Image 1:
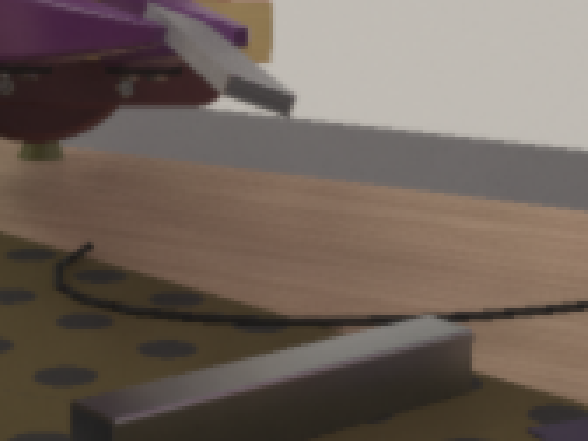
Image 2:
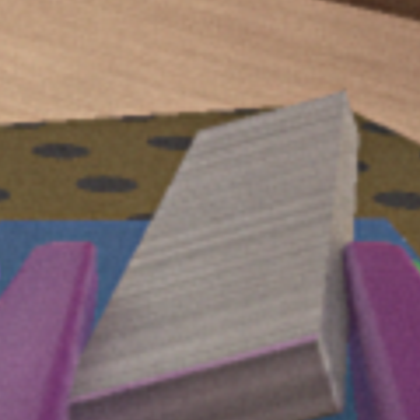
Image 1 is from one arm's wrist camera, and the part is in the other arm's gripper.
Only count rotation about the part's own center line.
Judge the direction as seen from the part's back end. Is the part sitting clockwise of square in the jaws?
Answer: No
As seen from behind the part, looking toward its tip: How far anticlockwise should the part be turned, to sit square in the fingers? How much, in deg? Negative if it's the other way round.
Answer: -17
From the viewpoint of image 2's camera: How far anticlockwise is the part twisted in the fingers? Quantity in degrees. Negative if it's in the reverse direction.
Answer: 17
